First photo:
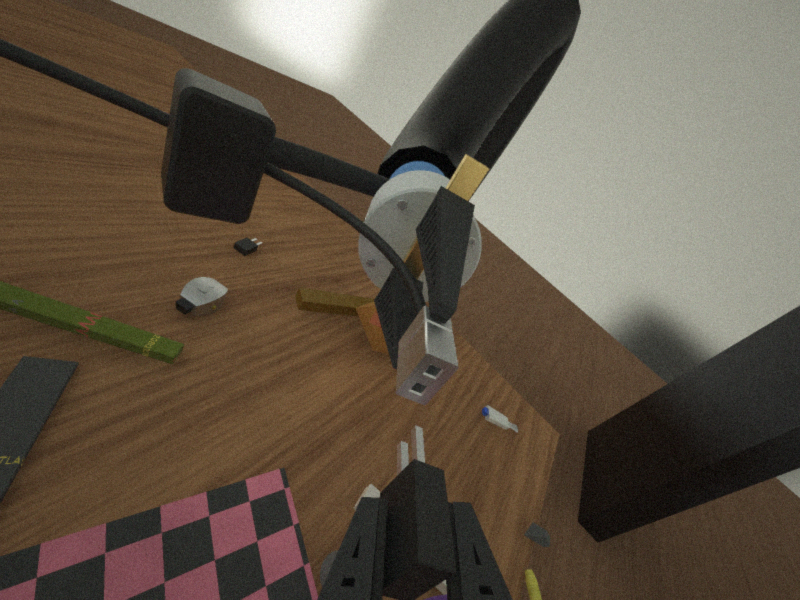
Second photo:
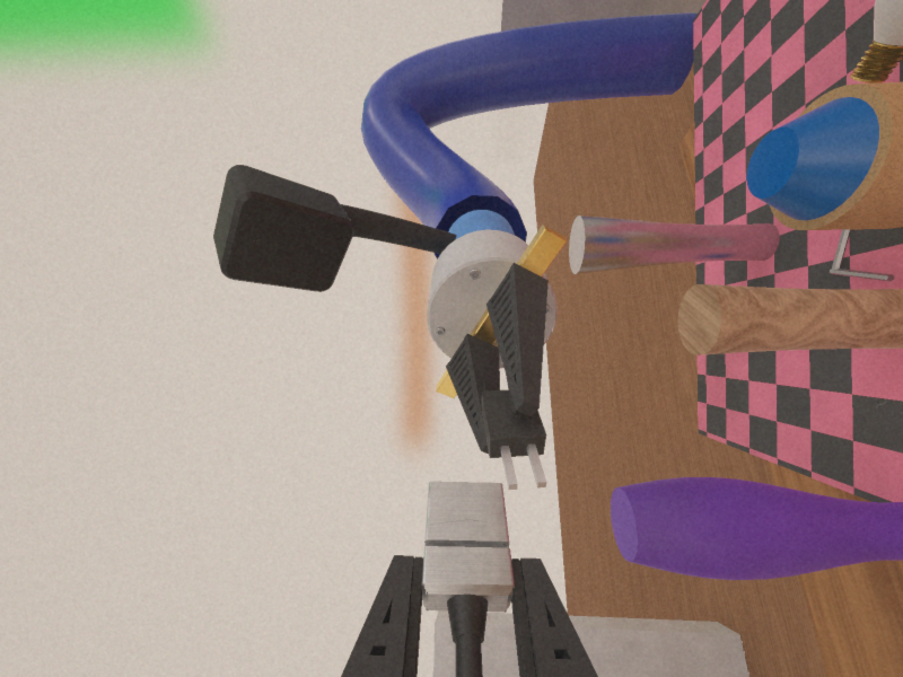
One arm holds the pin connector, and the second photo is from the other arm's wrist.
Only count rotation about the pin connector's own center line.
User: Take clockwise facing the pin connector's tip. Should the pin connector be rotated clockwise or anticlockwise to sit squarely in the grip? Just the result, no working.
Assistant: Clockwise
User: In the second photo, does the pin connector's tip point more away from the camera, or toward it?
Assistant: Toward
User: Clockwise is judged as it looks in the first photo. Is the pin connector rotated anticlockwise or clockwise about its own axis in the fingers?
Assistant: Clockwise
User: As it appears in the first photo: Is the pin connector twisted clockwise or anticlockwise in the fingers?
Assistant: Clockwise
